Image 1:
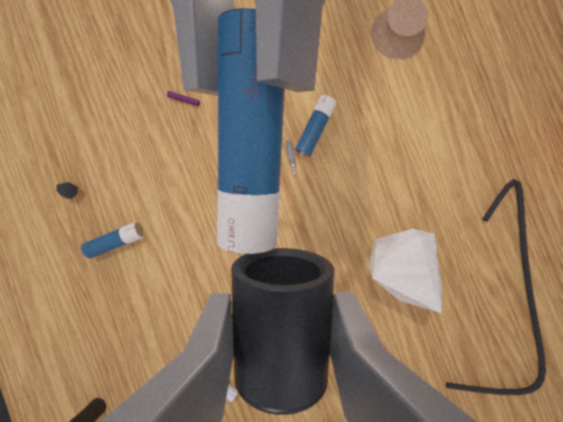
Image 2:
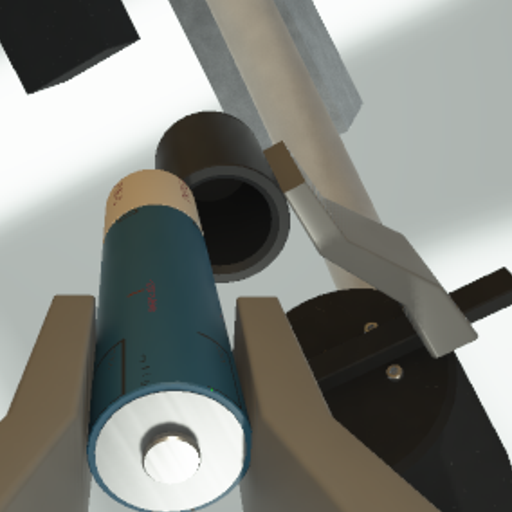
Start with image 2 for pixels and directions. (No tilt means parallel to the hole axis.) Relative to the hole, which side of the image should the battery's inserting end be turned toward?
Right
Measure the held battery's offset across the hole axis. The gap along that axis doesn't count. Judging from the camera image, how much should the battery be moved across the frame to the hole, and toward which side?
17 mm toward the right
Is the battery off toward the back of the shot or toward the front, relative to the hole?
Toward the front
